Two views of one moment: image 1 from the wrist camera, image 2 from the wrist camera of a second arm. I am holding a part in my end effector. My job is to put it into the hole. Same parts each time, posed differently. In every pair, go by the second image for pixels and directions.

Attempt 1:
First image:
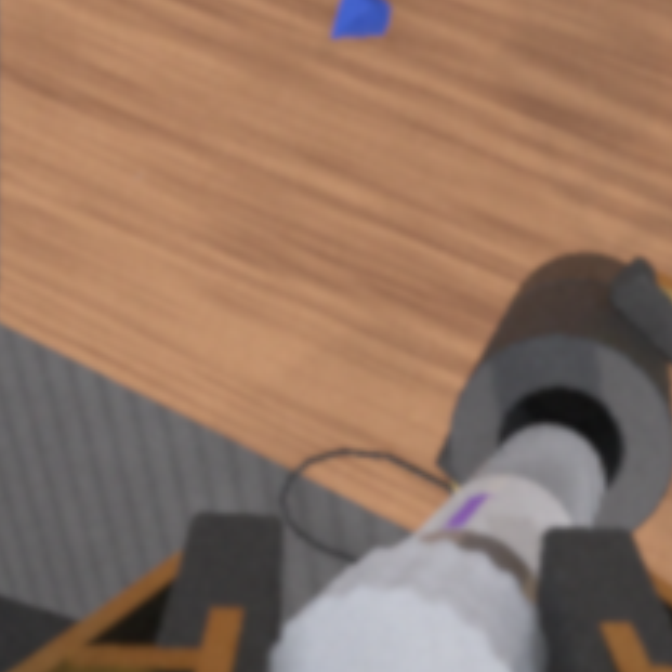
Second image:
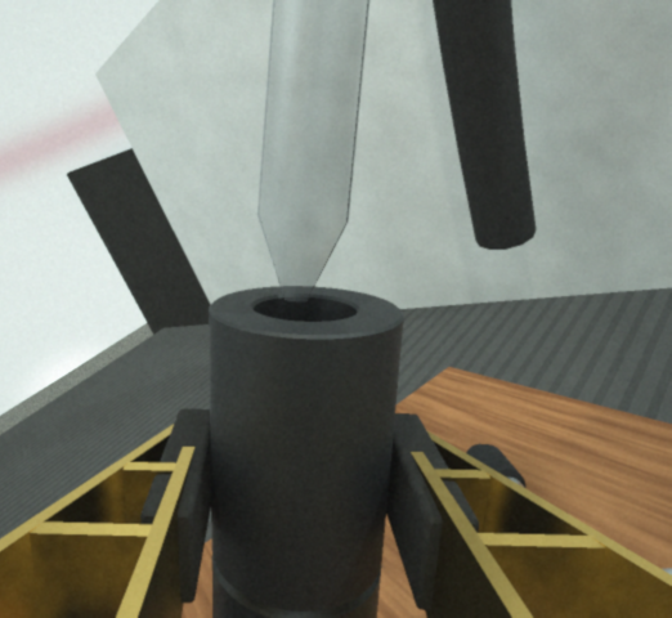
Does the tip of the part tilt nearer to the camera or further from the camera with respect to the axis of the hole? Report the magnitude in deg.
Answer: 8° nearer
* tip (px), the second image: (295,300)
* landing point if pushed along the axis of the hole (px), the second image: (295,308)

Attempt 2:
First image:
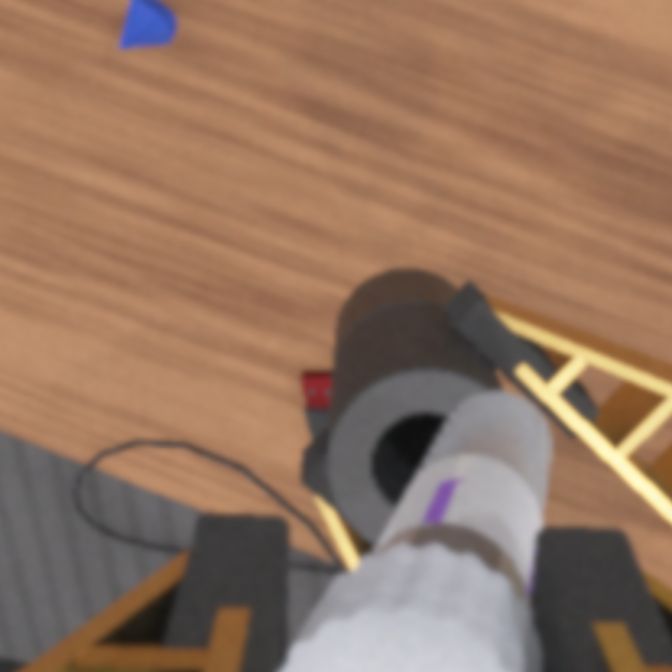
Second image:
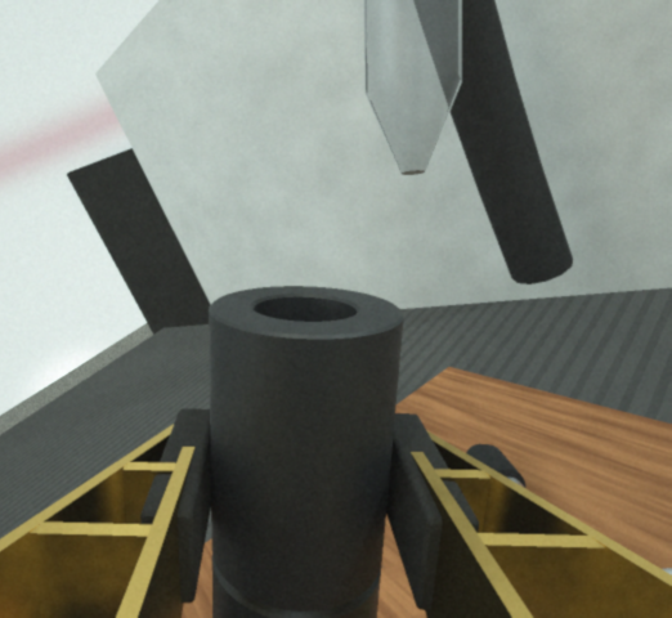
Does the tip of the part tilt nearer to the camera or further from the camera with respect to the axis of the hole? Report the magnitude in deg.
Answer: 11° nearer
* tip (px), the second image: (413,172)
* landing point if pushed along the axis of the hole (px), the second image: (401,304)
